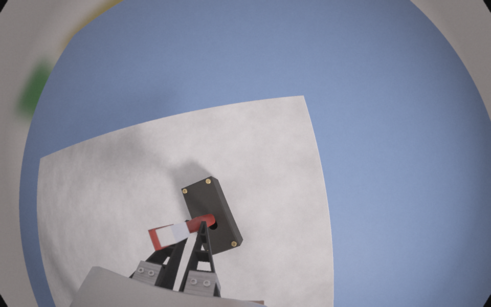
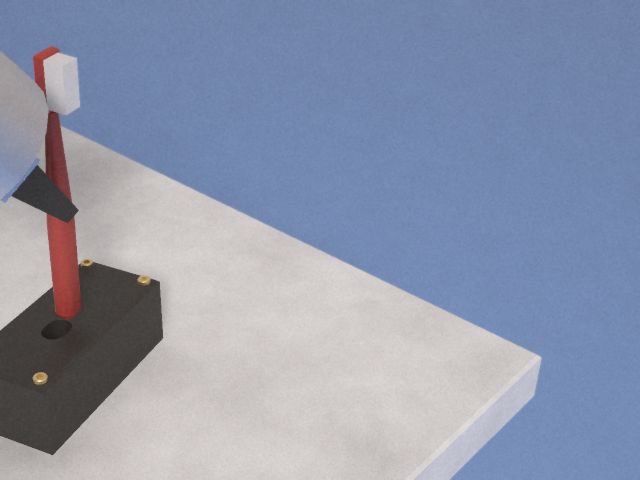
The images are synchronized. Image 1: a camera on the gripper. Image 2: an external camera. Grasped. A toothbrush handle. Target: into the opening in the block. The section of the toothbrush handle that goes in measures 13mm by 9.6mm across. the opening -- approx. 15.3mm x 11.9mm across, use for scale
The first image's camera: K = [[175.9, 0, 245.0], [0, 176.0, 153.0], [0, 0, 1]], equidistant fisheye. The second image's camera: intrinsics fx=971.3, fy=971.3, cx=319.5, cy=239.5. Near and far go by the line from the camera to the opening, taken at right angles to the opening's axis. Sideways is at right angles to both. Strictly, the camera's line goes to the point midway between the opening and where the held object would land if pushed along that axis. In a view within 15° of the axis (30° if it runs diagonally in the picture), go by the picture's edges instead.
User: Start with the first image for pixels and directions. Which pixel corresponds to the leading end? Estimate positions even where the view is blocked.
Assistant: (211, 218)
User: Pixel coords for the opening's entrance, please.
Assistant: (212, 223)
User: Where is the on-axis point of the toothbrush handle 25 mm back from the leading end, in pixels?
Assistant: (206, 220)
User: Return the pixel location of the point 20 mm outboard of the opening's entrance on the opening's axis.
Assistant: (207, 225)
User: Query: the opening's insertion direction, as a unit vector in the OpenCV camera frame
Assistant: [0.09, 0.27, 0.96]
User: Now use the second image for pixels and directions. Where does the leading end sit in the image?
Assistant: (68, 314)
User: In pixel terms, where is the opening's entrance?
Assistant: (56, 329)
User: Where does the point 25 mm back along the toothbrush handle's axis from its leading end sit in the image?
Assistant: (65, 271)
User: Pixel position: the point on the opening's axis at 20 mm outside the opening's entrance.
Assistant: (51, 294)
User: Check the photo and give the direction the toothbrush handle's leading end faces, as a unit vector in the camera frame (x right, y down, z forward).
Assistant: [-0.08, 0.82, 0.56]
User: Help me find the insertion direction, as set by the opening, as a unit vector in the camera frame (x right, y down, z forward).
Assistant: [-0.04, 0.85, 0.53]
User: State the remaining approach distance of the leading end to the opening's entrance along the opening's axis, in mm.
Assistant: 5.5 mm
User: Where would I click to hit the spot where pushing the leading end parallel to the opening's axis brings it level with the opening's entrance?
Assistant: (70, 324)
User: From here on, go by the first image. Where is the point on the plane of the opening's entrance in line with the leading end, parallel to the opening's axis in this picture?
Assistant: (212, 218)
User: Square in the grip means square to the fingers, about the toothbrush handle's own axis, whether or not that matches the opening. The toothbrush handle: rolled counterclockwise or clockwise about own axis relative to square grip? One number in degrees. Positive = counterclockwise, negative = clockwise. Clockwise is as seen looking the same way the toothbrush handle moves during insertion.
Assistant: +21.4
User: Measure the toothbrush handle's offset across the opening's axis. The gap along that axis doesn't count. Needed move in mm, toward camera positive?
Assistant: -3.0 mm
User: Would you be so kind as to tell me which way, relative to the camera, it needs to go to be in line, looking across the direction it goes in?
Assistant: Away from the camera
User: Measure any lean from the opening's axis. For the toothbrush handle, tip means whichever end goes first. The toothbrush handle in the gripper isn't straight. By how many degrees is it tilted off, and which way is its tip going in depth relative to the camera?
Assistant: 3.2°, tip away from the camera
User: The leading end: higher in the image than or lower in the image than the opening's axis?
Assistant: Higher
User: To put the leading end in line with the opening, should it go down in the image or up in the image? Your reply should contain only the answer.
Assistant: Down
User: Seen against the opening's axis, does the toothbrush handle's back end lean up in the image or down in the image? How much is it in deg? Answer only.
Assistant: 1.2° down
